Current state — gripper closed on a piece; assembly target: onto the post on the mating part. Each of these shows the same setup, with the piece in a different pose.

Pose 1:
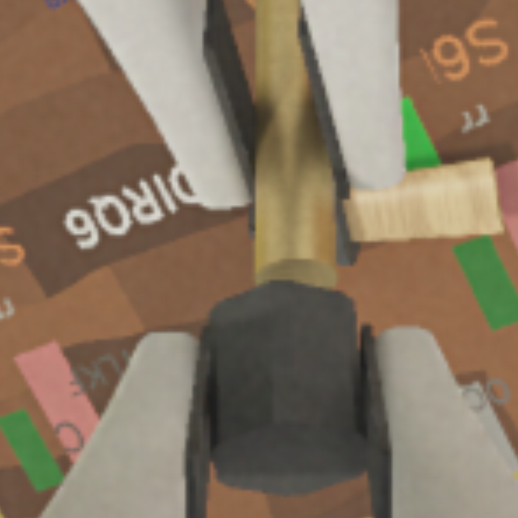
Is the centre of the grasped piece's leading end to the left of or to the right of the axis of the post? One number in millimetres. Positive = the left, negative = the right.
1

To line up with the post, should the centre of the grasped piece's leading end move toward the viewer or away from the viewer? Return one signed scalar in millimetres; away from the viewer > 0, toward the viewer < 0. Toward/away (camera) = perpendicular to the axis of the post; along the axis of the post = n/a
1

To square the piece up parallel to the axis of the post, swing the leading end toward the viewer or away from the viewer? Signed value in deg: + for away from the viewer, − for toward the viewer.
-4
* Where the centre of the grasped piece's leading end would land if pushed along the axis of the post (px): [282, 276]
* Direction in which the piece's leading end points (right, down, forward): [-0.06, -0.75, 0.66]

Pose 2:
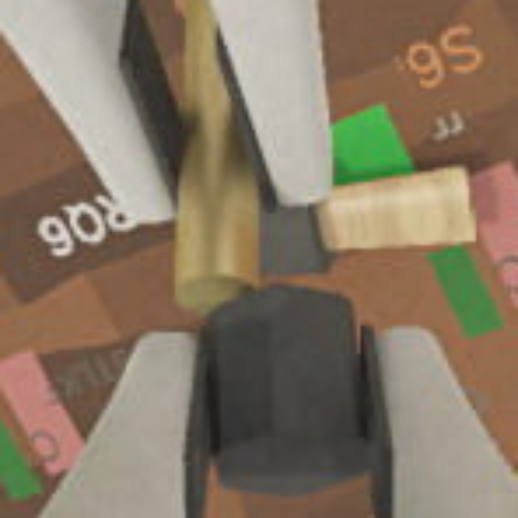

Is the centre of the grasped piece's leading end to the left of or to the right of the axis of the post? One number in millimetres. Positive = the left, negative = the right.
-6

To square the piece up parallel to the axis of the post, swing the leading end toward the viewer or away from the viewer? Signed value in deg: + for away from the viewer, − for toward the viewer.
-1
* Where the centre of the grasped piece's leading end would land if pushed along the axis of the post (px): [281, 294]
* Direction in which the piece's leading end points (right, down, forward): [-0.08, -0.77, 0.63]

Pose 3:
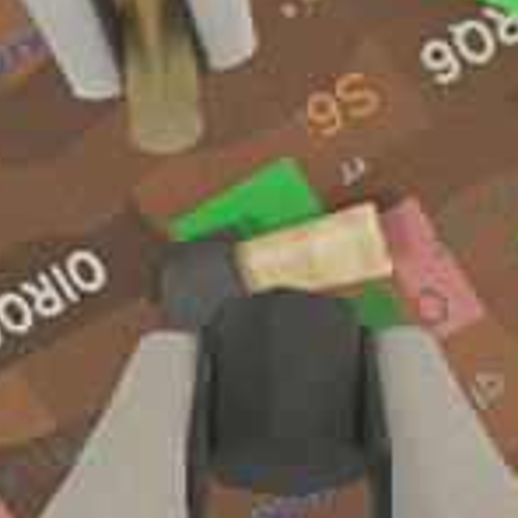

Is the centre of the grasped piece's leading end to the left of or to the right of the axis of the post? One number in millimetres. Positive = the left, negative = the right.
-9

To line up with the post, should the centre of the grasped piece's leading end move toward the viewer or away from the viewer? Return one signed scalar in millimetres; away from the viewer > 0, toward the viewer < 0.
2

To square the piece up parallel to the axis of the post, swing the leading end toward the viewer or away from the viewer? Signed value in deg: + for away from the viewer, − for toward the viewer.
8
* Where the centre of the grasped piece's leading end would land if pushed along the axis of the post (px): [247, 104]
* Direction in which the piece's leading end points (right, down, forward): [-0.02, -0.79, 0.61]

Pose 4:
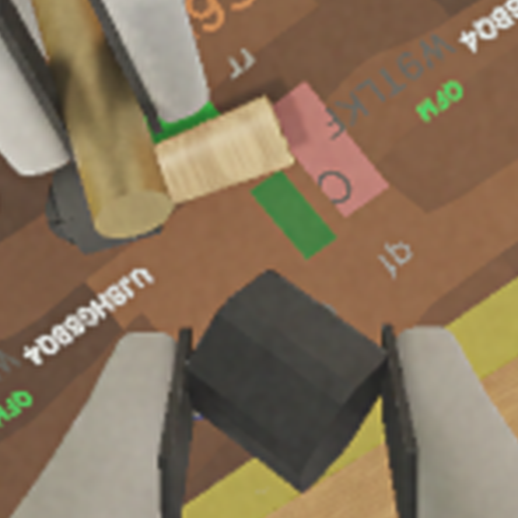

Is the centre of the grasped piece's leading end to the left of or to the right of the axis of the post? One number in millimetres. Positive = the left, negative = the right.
-5

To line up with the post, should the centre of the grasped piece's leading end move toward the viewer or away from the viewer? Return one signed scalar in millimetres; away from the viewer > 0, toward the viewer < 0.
1

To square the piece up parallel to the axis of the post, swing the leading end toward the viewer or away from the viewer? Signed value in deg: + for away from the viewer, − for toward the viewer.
5
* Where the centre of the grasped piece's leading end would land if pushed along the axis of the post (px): [180, 195]
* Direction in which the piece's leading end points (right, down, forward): [-0.79, -0.51, 0.34]

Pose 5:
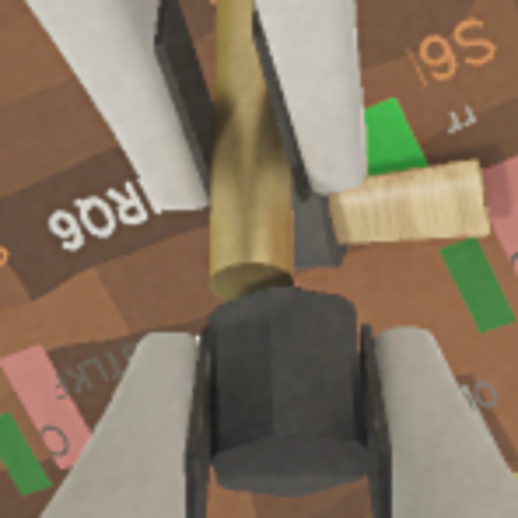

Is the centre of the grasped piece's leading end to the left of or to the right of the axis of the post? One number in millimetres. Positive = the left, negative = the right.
-3

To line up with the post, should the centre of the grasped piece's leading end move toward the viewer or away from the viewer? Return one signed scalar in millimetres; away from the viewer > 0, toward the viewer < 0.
-2

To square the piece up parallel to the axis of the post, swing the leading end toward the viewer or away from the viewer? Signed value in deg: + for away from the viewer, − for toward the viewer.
0
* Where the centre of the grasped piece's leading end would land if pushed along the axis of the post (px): [283, 294]
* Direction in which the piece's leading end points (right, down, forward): [-0.06, -0.79, 0.61]

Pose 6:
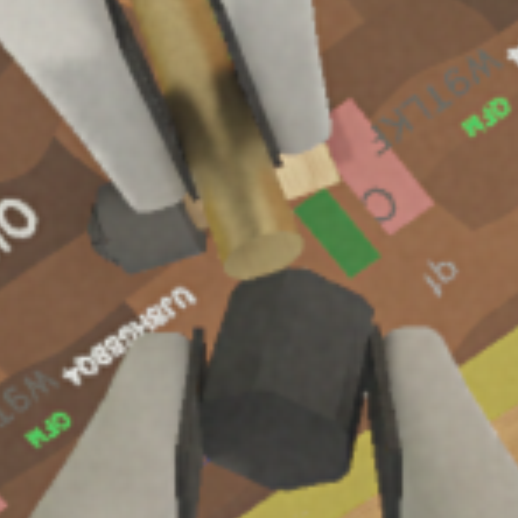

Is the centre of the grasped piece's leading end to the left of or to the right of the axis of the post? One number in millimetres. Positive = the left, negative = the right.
-1

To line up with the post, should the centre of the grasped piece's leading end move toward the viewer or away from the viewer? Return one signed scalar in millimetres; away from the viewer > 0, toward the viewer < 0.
-3

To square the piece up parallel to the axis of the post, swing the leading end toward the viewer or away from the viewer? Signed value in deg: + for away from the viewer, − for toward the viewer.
-19
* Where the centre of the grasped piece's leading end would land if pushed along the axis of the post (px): [283, 262]
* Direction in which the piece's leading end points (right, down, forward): [0.20, -0.64, 0.75]

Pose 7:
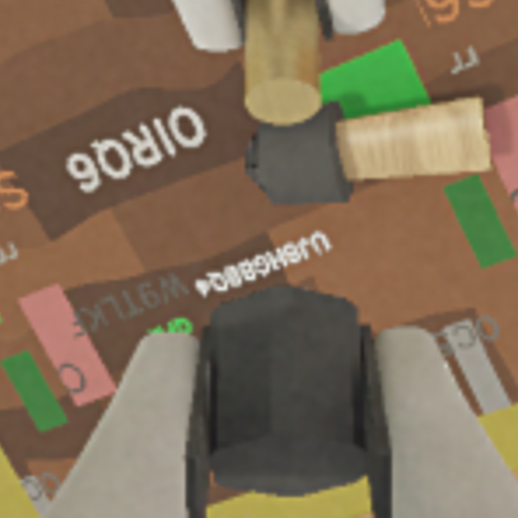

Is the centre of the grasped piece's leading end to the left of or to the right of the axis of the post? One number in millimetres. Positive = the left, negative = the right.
0

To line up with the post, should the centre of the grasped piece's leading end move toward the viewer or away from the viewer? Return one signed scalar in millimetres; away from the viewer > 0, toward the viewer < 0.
0

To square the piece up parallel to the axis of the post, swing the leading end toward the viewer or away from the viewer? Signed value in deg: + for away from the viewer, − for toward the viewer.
0
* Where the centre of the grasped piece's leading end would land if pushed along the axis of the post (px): [283, 101]
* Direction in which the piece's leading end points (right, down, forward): [-0.02, -0.79, 0.61]

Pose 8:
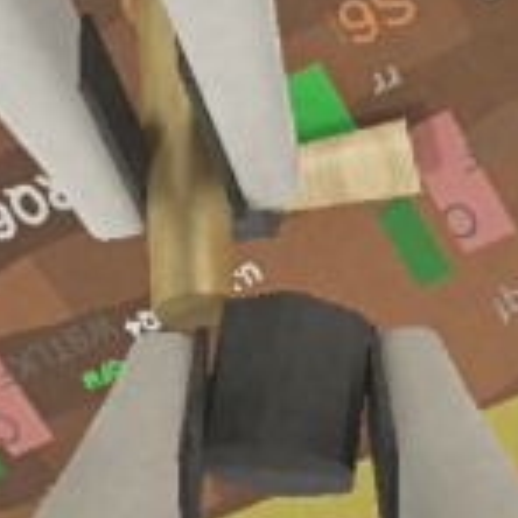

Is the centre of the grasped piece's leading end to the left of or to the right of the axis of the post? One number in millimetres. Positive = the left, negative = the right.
-9

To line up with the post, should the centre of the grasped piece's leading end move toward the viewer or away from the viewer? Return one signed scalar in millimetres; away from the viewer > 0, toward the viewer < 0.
0

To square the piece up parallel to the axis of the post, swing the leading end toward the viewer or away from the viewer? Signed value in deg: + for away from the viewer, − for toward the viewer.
1
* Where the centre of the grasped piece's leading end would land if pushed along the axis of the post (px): [295, 301]
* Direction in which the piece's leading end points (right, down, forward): [0.13, -0.82, 0.56]
